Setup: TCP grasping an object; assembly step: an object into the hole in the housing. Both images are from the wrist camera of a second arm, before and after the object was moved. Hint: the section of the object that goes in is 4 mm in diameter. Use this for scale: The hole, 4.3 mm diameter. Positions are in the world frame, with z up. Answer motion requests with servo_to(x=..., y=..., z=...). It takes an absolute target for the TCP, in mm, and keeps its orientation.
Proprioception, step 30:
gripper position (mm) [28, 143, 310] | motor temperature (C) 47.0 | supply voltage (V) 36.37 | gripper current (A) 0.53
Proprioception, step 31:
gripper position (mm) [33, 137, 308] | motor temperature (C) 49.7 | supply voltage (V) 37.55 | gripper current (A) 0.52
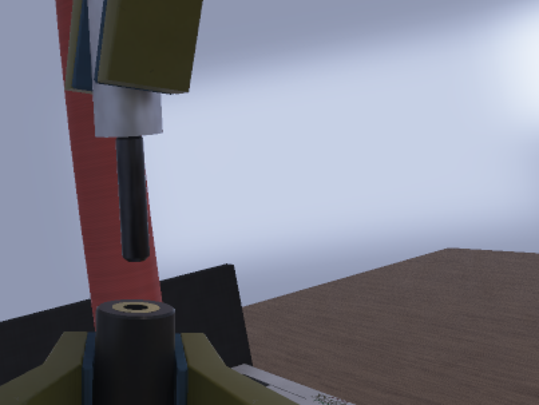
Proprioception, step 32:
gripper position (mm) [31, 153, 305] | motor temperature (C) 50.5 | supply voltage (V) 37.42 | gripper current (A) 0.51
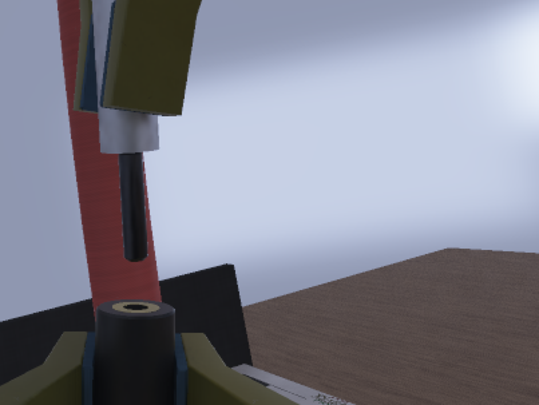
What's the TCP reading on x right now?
31

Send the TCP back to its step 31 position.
servo_to(x=33, y=137, z=308)
